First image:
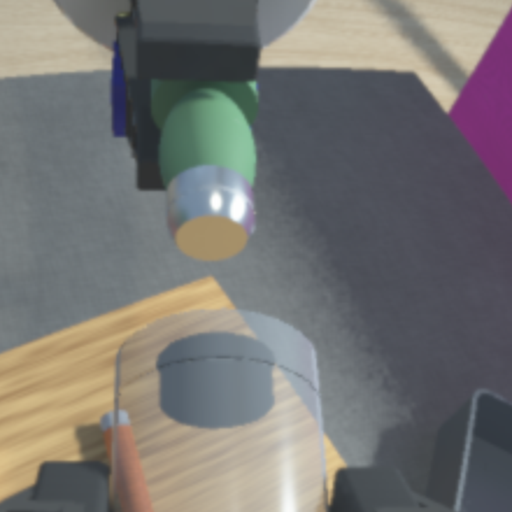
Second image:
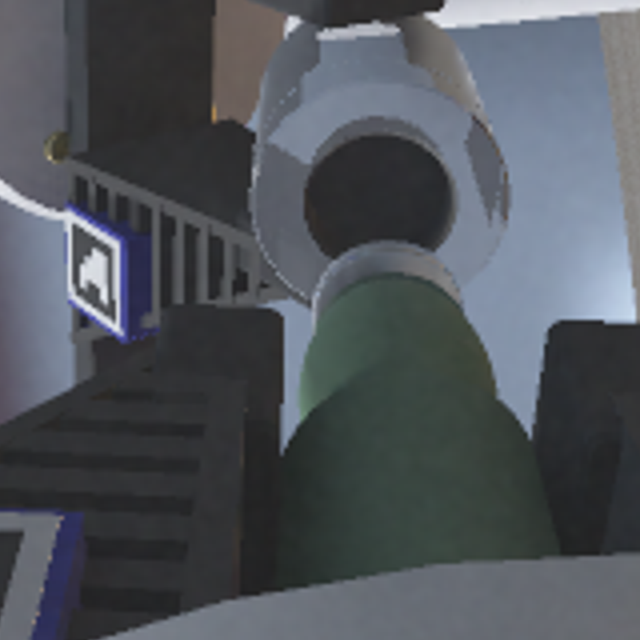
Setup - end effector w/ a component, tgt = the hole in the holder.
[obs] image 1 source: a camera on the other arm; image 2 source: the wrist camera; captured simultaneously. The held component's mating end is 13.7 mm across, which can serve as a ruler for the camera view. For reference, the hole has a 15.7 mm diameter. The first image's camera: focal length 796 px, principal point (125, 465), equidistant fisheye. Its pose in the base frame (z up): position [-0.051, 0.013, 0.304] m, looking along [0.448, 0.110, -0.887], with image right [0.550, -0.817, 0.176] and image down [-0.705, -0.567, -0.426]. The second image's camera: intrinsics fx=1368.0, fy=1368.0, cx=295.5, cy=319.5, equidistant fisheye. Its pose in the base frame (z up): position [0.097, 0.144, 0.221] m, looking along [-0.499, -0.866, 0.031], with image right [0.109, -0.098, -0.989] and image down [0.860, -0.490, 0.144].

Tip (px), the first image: (211, 238)
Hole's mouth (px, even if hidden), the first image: (215, 364)
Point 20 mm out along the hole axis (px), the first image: (211, 252)
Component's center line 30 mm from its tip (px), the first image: (204, 111)
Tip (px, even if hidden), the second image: (385, 296)
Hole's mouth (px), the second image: (380, 204)
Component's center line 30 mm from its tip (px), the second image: (407, 478)
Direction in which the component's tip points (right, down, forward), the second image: [0.00, -0.46, 0.89]
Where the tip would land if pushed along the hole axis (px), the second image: (374, 204)
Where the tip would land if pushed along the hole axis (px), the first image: (216, 361)
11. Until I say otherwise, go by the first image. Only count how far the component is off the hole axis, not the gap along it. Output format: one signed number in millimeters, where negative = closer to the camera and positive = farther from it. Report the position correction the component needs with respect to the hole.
0.7
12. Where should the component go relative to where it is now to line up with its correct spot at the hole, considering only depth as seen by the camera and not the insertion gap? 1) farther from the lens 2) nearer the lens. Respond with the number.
1
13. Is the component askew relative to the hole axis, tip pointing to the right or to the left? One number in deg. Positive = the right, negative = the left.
0
